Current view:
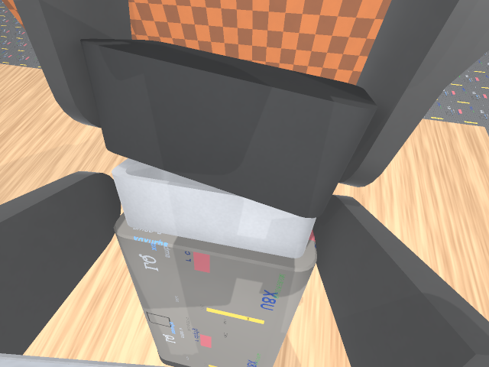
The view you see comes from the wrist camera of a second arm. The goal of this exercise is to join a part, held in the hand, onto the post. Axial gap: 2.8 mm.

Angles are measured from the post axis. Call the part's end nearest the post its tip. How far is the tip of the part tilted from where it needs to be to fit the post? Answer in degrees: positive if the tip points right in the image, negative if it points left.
-5°
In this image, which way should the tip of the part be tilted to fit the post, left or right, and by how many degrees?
Right, 5 degrees
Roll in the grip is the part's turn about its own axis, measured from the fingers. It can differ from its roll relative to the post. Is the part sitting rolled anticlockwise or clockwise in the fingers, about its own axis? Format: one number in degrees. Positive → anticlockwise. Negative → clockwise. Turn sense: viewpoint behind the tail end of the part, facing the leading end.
-8
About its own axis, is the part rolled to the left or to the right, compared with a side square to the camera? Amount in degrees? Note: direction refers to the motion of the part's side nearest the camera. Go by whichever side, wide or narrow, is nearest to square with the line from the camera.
Left, 20 deg
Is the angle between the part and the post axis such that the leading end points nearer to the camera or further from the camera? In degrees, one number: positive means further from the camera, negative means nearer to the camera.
3
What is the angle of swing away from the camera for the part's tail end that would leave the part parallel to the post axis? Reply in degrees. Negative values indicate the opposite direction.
3
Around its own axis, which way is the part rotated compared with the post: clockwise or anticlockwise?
Clockwise
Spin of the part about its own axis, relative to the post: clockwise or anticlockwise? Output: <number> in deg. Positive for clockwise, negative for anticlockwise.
8
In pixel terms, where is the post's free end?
(220, 168)
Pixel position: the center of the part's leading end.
(220, 159)
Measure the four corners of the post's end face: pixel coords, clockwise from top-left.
(105, 174), (152, 141), (313, 164), (323, 210)
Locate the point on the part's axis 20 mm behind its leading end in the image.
(229, 76)
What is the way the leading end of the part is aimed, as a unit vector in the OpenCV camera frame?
[-0.15, 0.79, 0.59]
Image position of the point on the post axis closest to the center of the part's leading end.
(220, 159)
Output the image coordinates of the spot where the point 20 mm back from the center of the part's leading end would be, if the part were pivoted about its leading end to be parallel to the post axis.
(222, 74)
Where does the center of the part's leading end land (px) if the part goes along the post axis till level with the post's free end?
(220, 168)
